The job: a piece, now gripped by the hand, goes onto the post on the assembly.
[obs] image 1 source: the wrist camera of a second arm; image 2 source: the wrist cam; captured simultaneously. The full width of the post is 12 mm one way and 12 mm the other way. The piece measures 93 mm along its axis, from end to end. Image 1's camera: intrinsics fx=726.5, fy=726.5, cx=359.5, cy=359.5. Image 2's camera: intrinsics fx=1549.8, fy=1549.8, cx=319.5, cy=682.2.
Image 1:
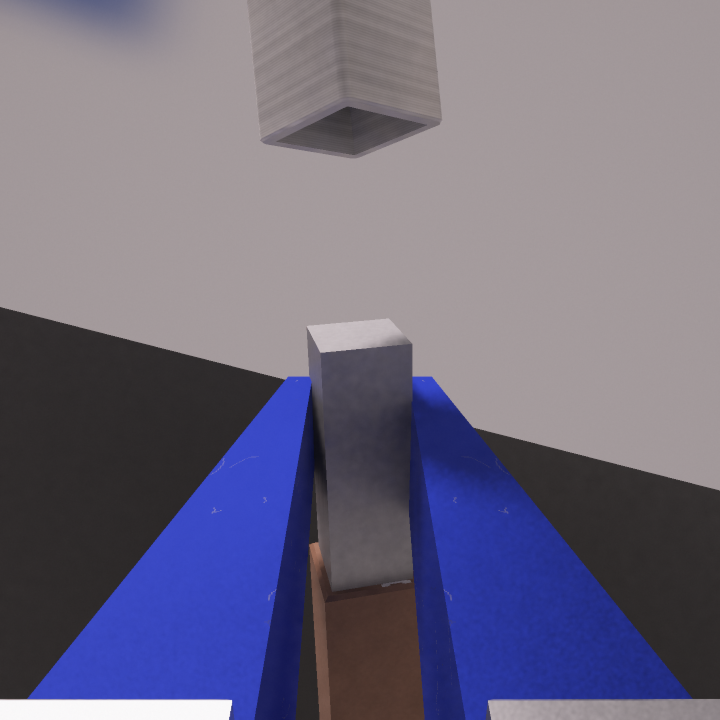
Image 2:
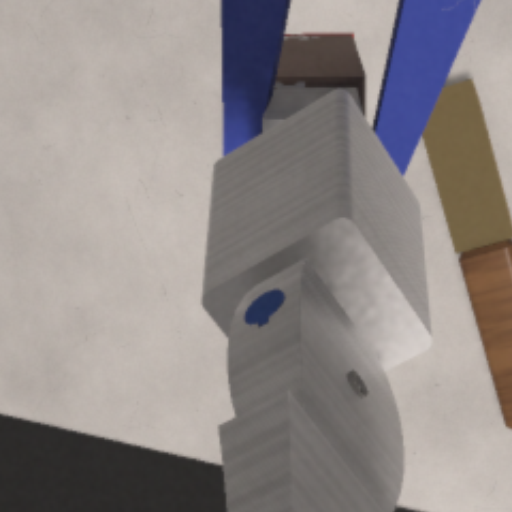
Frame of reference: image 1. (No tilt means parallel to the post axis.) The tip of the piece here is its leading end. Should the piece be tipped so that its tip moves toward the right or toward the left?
Its tip should move toward the left.

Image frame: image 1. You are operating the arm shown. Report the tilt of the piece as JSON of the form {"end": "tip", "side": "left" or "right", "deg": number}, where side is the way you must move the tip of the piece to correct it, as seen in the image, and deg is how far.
{"end": "tip", "side": "left", "deg": 4}

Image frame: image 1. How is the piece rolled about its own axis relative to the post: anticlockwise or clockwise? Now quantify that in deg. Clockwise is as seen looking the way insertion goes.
Anticlockwise, 32°

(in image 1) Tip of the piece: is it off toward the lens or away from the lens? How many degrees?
Toward the lens, 20°

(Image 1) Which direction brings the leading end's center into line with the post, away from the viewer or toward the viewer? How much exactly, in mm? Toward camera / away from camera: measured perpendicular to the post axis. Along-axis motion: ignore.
Away, 2 mm

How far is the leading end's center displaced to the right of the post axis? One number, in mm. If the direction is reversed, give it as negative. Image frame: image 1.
0
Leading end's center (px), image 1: [351, 133]
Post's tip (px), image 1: [357, 334]
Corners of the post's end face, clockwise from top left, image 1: [306, 325], [388, 318], [412, 343], [320, 352]
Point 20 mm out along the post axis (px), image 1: [352, 182]
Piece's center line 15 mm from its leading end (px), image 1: [339, 8]
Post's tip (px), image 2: [313, 172]
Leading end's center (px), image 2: [317, 187]
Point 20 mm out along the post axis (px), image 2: [313, 200]
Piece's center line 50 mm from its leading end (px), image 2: [318, 503]
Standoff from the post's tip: 26 mm
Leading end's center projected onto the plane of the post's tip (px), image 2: [317, 152]
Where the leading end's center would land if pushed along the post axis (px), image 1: [357, 339]

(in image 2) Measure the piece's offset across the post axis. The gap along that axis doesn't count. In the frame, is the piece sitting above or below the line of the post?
Above

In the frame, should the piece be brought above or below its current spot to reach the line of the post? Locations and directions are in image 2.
Below

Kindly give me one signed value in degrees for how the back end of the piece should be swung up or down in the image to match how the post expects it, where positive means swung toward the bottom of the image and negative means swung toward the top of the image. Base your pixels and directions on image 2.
-21°
